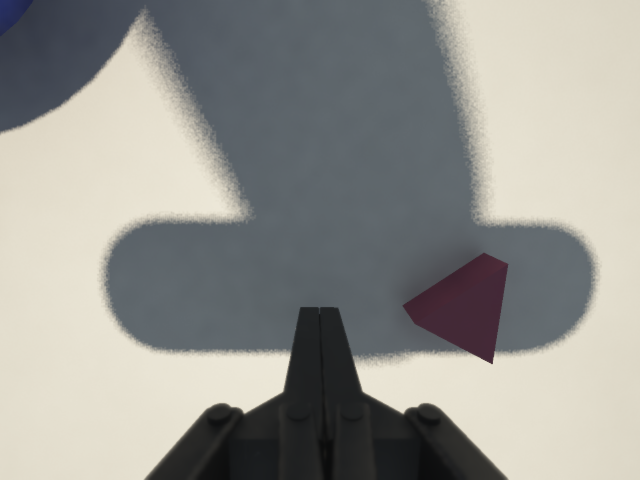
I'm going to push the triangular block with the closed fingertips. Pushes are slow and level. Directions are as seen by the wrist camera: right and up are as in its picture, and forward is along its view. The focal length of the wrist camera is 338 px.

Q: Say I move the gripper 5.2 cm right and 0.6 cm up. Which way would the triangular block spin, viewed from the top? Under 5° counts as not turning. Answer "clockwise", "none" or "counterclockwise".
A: none

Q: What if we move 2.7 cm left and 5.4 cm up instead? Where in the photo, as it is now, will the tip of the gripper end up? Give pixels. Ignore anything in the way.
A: (245, 185)

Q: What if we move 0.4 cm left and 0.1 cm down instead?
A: (307, 334)

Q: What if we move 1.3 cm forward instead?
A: (319, 323)
